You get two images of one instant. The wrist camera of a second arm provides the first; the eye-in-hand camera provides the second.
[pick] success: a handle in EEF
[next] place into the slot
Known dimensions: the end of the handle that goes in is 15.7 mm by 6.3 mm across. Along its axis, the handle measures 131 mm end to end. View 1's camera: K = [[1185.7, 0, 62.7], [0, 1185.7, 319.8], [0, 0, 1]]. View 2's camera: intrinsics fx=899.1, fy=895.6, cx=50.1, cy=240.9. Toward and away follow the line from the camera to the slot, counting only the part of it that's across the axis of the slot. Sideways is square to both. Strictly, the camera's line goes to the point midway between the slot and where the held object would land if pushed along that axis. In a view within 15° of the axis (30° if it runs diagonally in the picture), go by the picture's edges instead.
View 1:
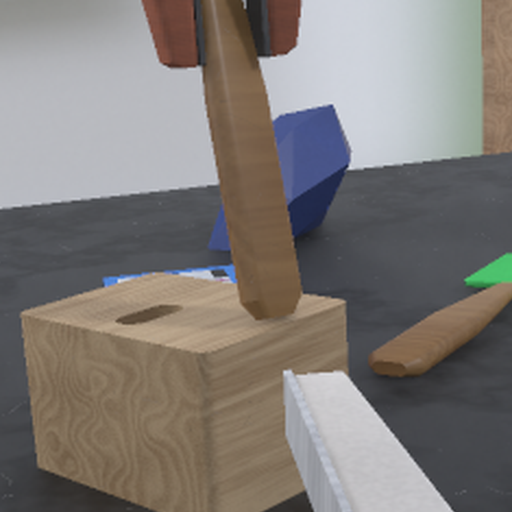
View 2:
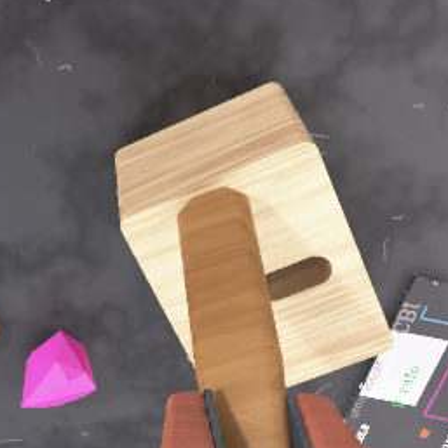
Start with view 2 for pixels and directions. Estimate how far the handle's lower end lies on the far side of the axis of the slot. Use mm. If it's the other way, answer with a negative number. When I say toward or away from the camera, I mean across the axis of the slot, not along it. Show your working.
View 2: leading end at (210, 197), slot at (293, 279)
View 1: leading end at (275, 317), slot at (149, 314)
Let g be the gap along the axis, d the offset away from view 2's camera, and s the offset to the right in view 2
s ≈ -11.2 mm
In view 2 it looks -22.2 mm out along the axis: 0.56 g + 0.83 d + 0.04 s = -22.2
In view 1 it looks -2.8 mm out along the axis: 0.97 g + 0.2 d - 0.16 s = -2.8
Solving: g = 0.8 mm, d = -26.7 mm
So: -26.7

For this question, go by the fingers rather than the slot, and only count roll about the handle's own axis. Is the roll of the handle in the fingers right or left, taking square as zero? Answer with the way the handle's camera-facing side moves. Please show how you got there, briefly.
Across its leading end, its midline runs from (190, 204) to (231, 190)
Square in the fingers, that would run from (188, 197) to (232, 197)
So it's rolled about 27° left
So: Left

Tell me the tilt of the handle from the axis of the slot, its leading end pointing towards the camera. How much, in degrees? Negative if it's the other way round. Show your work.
If it were straight, the handle would be seen about 28° from end-on
It's seen about 43° from end-on
Its back end leans 43 - 28 = 15° away from the camera, so its leading end points towards the camera
So: +15

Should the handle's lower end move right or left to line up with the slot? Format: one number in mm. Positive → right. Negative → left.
+11.2

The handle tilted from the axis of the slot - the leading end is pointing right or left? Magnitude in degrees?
Right, 5°

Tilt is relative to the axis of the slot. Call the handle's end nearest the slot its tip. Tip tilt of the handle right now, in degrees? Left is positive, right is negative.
-5°

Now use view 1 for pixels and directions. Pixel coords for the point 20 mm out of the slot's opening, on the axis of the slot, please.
(142, 223)

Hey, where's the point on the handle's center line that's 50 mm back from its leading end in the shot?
(232, 76)

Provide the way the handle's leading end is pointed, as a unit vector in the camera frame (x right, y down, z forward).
[0.17, 0.99, -0.02]

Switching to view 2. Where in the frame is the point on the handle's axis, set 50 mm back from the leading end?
(242, 391)

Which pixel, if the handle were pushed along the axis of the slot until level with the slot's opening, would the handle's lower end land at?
(210, 195)

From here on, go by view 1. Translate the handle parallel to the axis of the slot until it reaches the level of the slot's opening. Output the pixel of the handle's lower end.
(275, 321)
